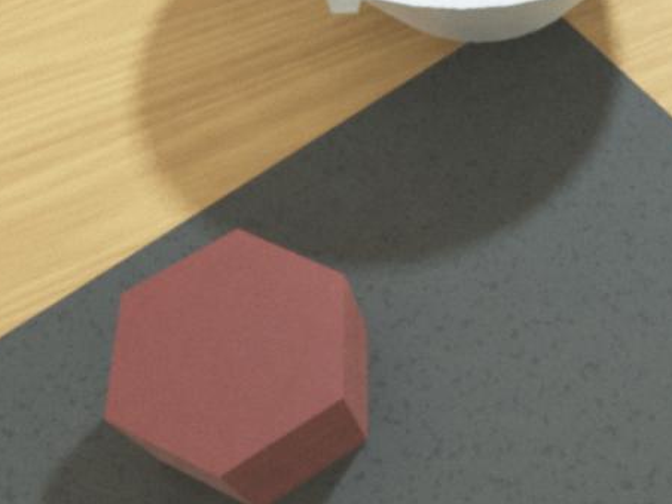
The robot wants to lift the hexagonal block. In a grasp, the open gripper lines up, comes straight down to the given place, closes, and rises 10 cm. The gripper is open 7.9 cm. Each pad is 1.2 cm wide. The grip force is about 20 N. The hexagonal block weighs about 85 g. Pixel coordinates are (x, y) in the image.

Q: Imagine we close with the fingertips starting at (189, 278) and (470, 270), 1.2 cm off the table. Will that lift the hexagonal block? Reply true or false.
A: false
